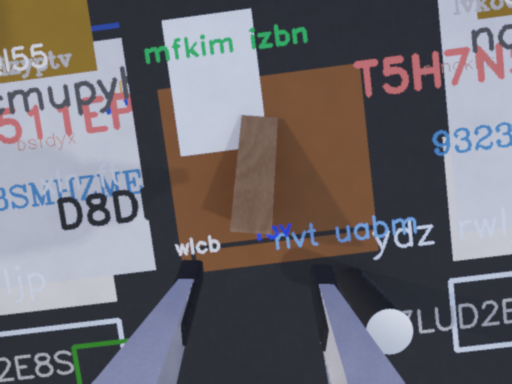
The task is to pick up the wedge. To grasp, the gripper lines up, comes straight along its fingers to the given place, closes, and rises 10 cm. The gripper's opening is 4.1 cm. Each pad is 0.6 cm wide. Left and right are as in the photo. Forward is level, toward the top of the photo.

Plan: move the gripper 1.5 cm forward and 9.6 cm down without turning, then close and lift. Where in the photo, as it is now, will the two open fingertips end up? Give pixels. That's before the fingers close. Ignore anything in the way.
(227, 203) and (288, 206)

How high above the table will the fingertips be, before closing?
3.5 cm

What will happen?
It's held firmly, and lifts cleanly.
